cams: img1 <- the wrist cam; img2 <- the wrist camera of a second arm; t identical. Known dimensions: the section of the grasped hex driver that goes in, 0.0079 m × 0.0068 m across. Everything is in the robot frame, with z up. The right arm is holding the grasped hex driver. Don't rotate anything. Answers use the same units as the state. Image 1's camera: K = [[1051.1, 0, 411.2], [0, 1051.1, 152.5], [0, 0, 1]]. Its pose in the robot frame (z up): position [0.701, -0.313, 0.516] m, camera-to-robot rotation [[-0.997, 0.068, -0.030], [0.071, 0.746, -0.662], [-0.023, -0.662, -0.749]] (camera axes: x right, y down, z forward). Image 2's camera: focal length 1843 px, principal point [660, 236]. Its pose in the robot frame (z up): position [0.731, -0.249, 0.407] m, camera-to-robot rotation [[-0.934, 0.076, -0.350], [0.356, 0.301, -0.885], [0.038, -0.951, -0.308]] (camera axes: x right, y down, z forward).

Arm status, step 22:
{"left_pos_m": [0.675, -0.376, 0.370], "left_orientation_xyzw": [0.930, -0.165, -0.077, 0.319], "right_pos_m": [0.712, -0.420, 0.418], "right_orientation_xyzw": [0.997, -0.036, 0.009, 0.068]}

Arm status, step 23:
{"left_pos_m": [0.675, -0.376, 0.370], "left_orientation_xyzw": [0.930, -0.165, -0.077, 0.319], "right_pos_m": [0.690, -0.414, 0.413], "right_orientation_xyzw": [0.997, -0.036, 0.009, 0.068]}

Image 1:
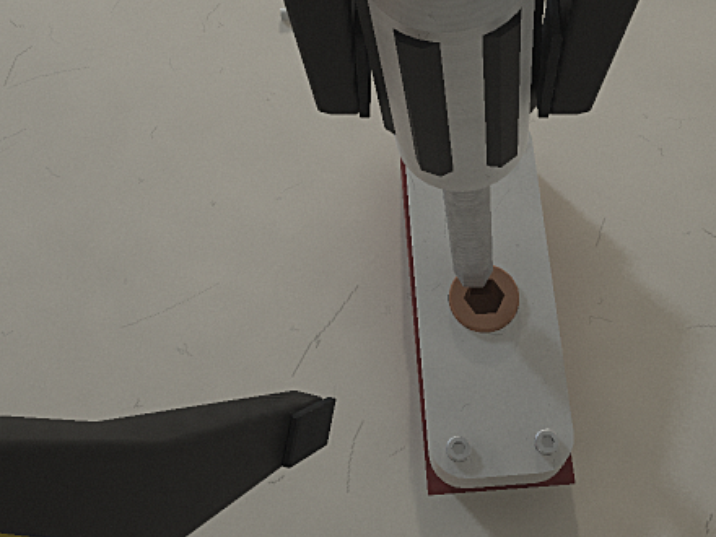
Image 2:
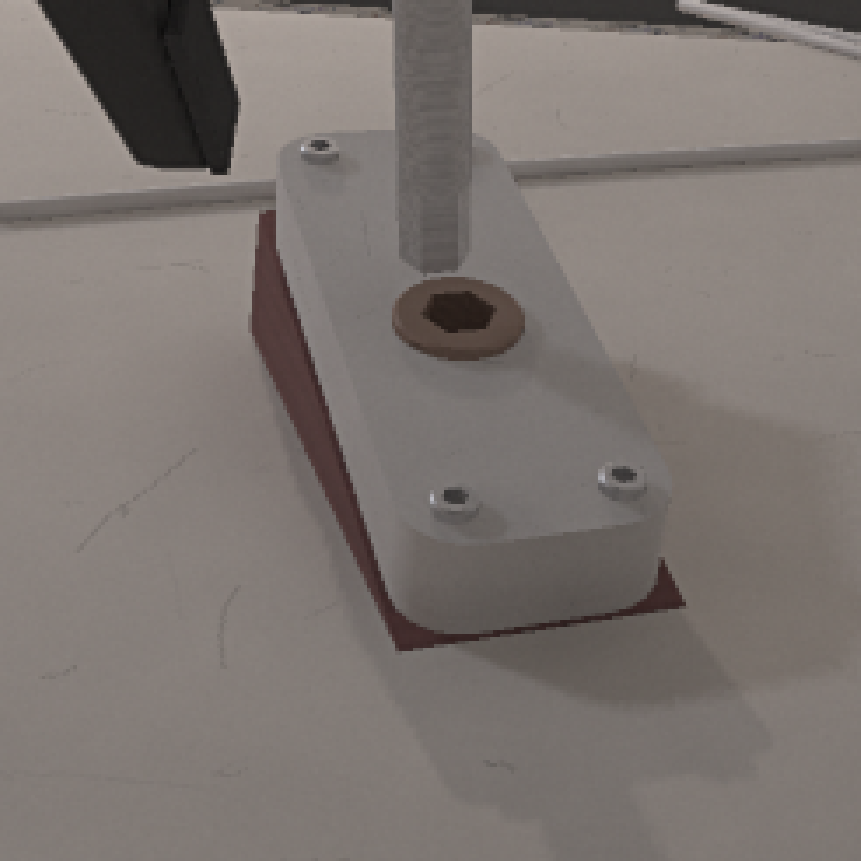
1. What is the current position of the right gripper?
[0.690, -0.414, 0.413]
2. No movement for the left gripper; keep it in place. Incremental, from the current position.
[0.000, 0.000, 0.000]
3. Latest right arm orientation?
[0.997, -0.036, 0.009, 0.068]
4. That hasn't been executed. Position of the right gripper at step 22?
[0.712, -0.420, 0.418]
